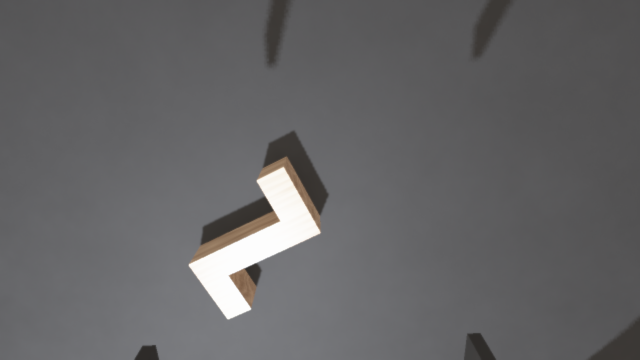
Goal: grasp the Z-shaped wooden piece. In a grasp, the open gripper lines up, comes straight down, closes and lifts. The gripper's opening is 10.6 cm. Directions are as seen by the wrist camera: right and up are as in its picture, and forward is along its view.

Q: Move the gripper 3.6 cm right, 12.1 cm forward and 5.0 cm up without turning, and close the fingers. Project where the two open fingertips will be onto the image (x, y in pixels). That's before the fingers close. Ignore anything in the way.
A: (291, 200) and (445, 194)

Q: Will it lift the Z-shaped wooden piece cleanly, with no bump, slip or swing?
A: No

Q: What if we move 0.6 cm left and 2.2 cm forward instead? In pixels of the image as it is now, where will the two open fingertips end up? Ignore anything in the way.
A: (169, 335) and (427, 325)

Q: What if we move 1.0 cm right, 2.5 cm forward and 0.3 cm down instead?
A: (210, 338) and (462, 328)

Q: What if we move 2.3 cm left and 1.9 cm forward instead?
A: (125, 338) and (388, 329)

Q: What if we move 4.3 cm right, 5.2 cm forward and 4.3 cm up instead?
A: (293, 221) and (508, 213)

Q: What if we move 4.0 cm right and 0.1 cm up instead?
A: (274, 358) and (578, 347)
